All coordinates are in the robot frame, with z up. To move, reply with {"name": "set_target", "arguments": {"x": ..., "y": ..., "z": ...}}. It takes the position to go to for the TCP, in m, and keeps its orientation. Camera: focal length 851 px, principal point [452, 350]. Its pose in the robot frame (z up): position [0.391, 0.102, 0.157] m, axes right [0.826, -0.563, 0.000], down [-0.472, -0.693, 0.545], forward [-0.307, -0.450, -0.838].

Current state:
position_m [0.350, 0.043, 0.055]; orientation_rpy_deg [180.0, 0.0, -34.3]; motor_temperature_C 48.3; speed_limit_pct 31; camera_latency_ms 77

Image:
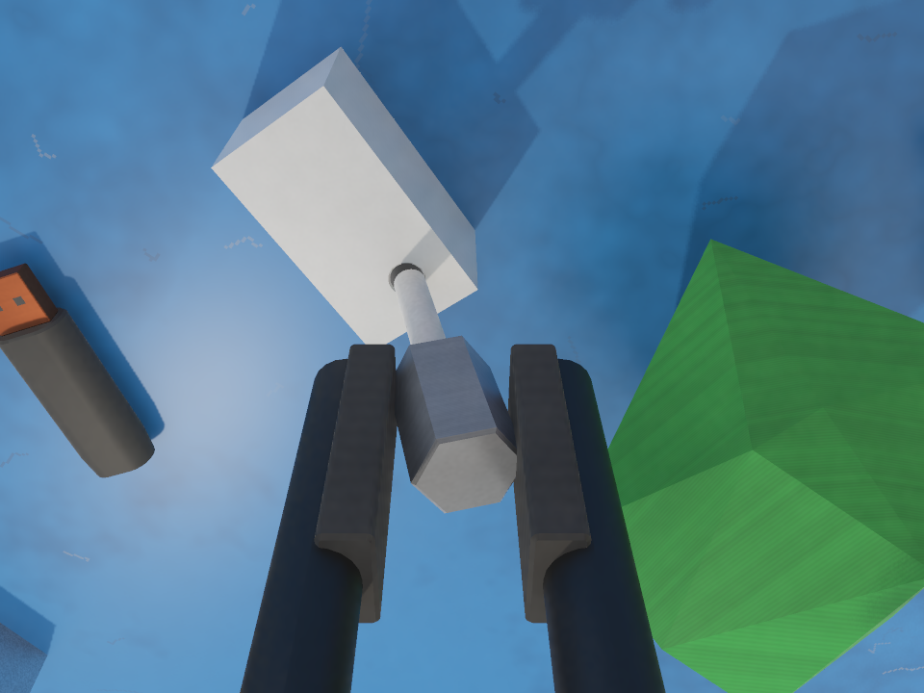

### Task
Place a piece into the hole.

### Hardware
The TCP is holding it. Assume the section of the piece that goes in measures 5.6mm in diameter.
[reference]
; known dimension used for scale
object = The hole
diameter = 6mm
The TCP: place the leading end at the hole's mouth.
{"name": "set_target", "arguments": {"x": 0.349, "y": 0.043, "z": 0.053}}

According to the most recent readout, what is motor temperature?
48.3 C

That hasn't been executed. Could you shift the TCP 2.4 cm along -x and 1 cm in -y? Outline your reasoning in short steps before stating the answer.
Now at [0.350, 0.043, 0.055]
Move by [-0.024, -0.010, 0.000]
x: 0.350 - 0.024 = 0.326
y: 0.043 - 0.010 = 0.033
z: 0.055 + 0.000 = 0.055
Answer: {"name": "set_target", "arguments": {"x": 0.326, "y": 0.033, "z": 0.055}}
